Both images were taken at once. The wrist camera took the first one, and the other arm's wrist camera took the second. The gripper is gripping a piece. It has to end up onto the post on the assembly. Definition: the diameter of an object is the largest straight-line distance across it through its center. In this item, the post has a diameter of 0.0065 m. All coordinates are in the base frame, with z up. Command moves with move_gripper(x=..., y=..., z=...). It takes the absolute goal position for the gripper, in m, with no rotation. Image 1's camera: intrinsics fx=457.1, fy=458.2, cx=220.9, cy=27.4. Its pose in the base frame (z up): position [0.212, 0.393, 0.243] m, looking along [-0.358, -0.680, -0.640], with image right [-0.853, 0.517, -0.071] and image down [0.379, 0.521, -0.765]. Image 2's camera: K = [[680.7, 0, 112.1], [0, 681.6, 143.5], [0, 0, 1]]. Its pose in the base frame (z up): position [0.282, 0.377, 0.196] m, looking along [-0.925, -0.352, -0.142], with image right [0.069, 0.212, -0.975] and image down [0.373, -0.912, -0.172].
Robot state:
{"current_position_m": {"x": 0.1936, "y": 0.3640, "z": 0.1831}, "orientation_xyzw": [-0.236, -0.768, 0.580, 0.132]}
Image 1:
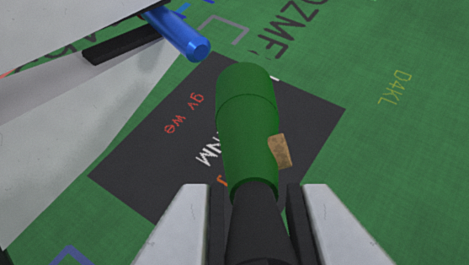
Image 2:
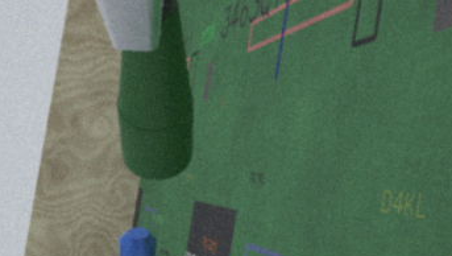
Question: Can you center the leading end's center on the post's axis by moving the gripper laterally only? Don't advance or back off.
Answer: move_gripper(x=0.1960, y=0.3633, z=0.1864)
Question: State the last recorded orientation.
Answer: [-0.236, -0.768, 0.580, 0.132]
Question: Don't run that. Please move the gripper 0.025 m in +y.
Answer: move_gripper(x=0.1936, y=0.3890, z=0.1831)
